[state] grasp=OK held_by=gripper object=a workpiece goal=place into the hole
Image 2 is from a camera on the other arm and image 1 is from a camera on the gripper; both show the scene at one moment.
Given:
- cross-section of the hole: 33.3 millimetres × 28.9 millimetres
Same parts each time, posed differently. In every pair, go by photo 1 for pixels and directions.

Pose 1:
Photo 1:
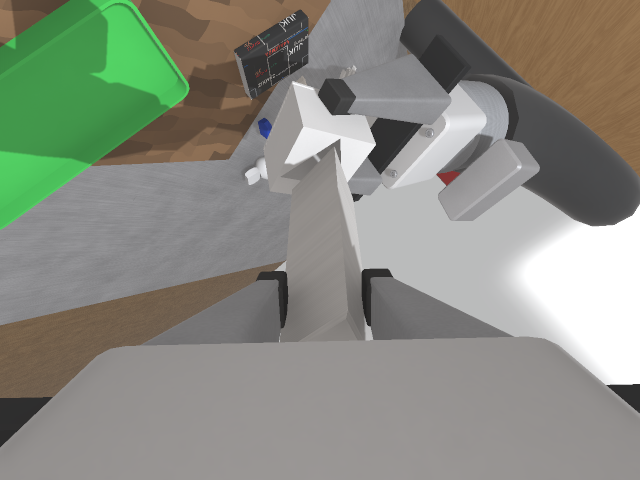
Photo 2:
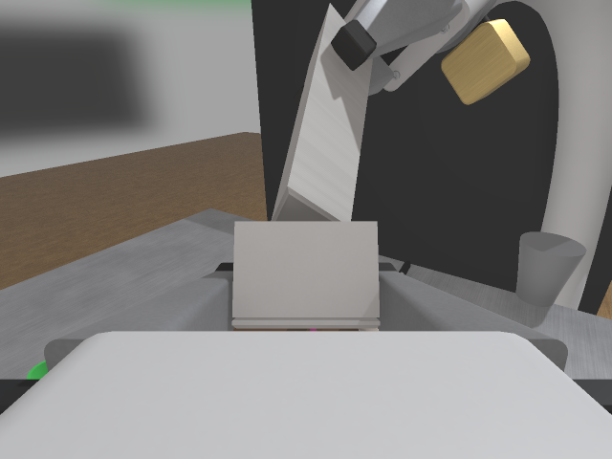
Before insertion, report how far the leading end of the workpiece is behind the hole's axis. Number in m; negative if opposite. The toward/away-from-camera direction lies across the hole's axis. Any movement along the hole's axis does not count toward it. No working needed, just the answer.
0.0027

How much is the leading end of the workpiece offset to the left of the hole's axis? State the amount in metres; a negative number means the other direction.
-0.0015
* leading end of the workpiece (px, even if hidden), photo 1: [326, 177]
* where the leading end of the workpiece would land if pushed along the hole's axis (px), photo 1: [324, 171]
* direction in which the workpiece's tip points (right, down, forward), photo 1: [-0.01, -0.69, 0.72]

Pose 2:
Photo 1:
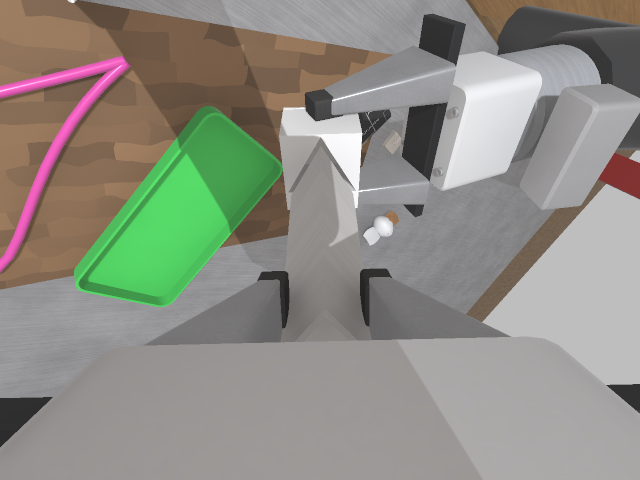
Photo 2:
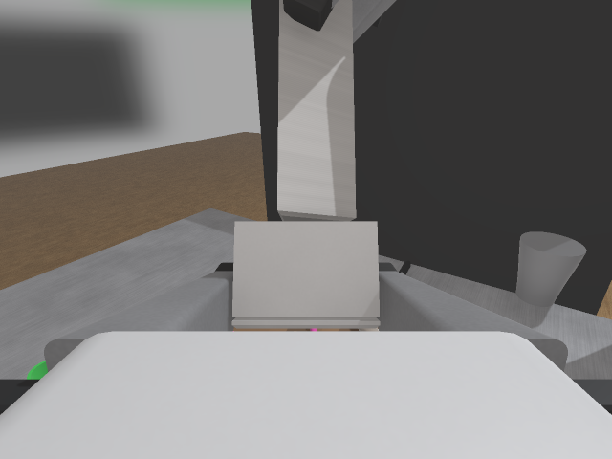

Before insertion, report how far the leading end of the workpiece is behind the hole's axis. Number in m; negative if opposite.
0.0000

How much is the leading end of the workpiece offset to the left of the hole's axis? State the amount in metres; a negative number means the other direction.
0.0000
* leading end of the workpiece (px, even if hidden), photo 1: [321, 177]
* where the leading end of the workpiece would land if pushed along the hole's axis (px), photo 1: [321, 175]
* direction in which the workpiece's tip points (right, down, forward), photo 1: [-0.01, -0.69, 0.72]

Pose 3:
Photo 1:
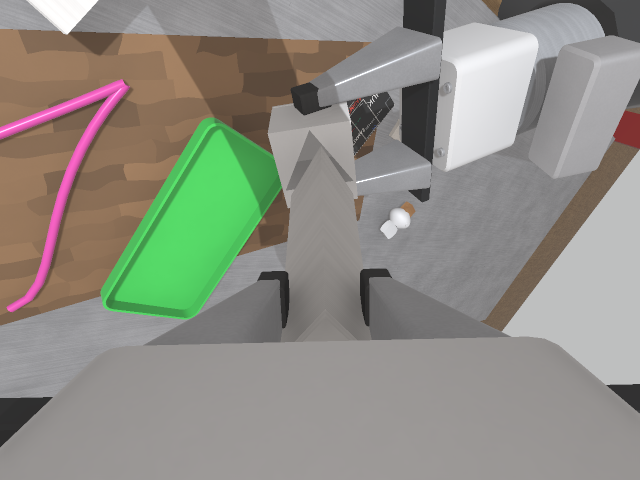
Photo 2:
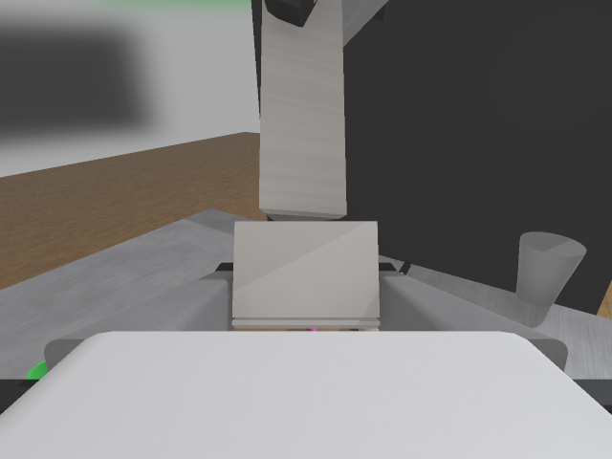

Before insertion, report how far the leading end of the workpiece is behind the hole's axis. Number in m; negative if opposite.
0.0034

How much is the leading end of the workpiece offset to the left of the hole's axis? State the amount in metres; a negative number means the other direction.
-0.0023
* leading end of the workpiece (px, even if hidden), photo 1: [321, 177]
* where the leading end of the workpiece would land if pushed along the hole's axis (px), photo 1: [321, 174]
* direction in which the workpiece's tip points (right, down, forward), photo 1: [-0.01, -0.69, 0.72]

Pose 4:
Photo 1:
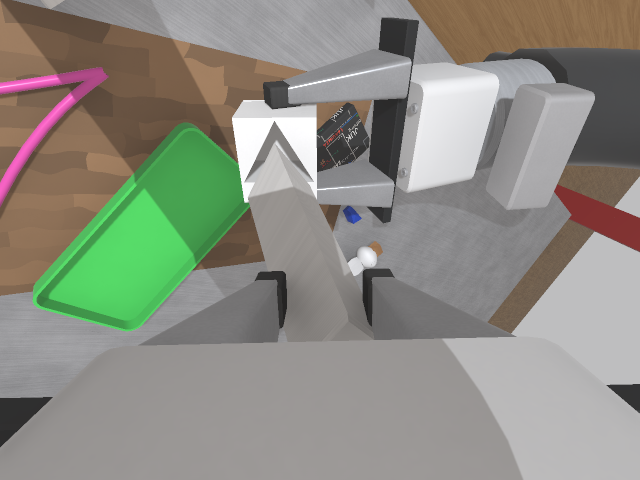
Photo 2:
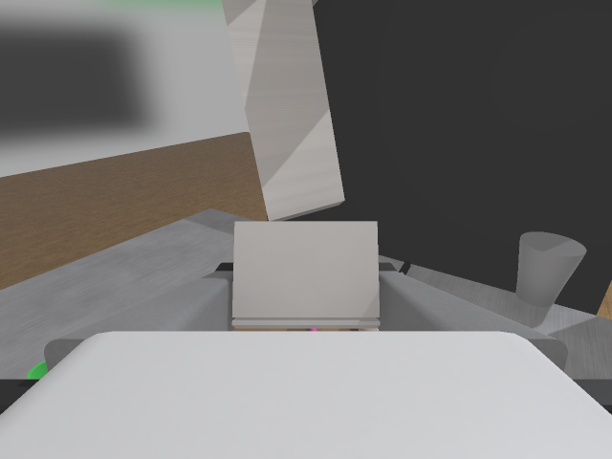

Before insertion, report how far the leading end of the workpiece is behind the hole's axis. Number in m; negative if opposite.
0.0031

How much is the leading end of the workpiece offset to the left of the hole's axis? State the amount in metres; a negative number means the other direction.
-0.0008
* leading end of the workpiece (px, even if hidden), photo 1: [277, 174]
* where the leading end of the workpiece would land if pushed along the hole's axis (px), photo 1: [278, 169]
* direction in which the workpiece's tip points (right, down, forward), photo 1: [-0.31, -0.70, 0.65]

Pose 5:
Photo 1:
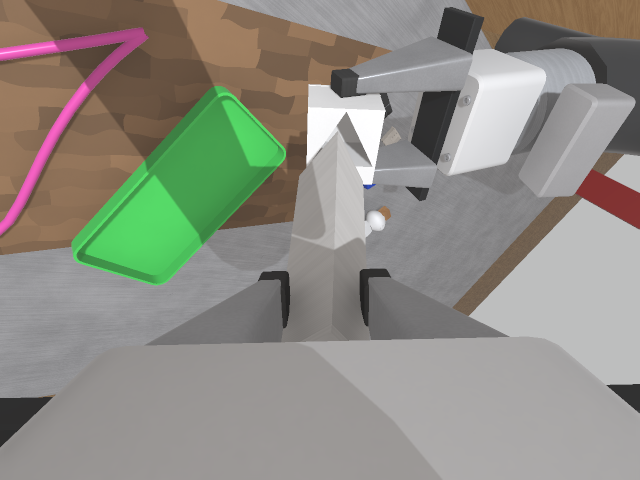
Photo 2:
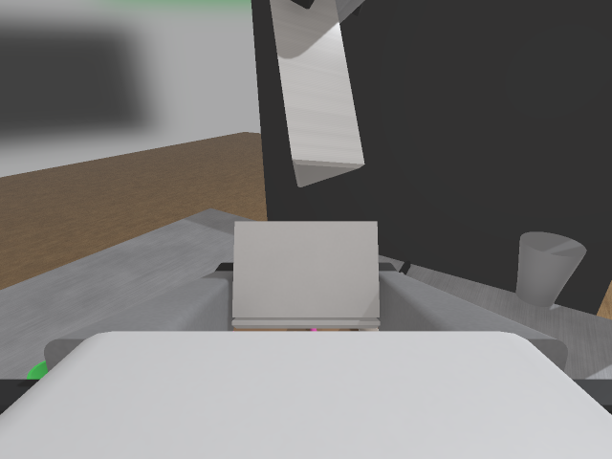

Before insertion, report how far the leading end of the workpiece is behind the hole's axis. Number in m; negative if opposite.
-0.0056

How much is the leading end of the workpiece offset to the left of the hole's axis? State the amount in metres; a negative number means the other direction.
0.0050
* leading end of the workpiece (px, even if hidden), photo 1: [333, 162]
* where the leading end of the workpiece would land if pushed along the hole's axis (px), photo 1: [331, 140]
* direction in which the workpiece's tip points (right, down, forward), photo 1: [0.05, -0.78, 0.62]
